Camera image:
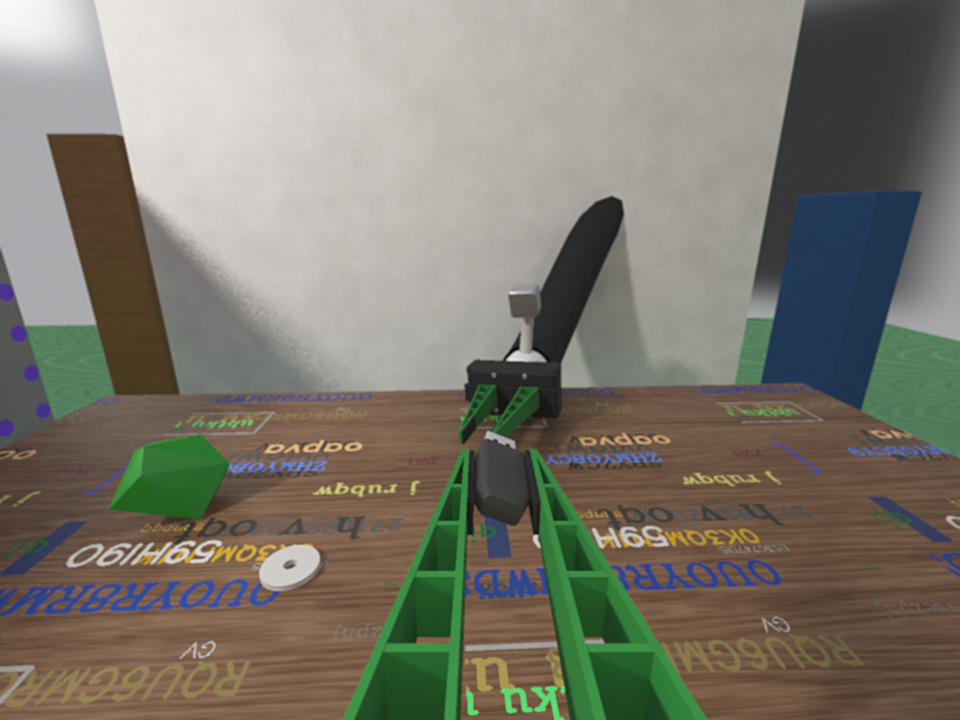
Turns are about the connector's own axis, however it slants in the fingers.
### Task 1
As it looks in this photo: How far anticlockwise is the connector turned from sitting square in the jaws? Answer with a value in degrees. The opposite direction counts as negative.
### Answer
-22

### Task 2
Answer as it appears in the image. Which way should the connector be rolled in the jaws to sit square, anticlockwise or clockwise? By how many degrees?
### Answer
Anticlockwise, 22 degrees
